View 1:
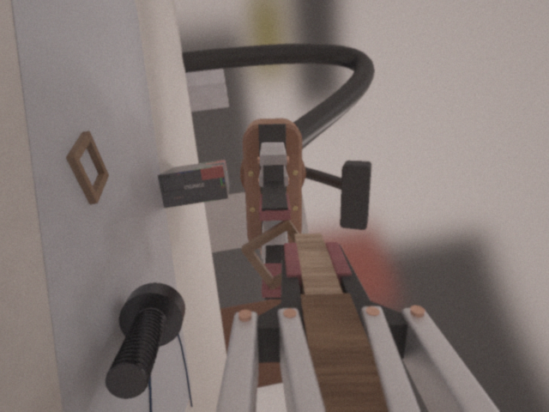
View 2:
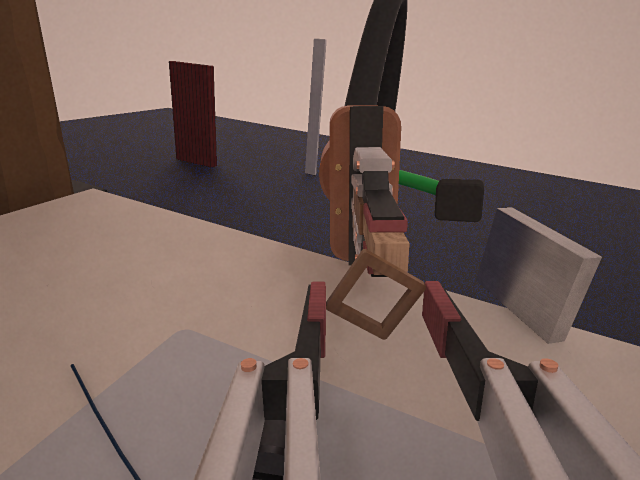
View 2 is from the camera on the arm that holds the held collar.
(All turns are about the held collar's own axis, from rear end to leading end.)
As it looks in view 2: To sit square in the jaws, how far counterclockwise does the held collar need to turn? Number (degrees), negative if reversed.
+32

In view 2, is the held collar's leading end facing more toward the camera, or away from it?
Away

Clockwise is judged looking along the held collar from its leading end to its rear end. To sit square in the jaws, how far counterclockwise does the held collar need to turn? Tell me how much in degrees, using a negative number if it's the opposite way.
-32

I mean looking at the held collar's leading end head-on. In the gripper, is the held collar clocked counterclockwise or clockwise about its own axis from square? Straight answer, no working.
Counterclockwise
